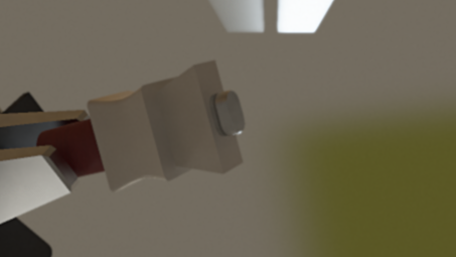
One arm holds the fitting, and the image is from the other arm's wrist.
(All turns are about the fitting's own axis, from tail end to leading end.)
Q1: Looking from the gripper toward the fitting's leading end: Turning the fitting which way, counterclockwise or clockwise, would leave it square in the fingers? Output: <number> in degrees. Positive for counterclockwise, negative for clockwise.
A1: -26
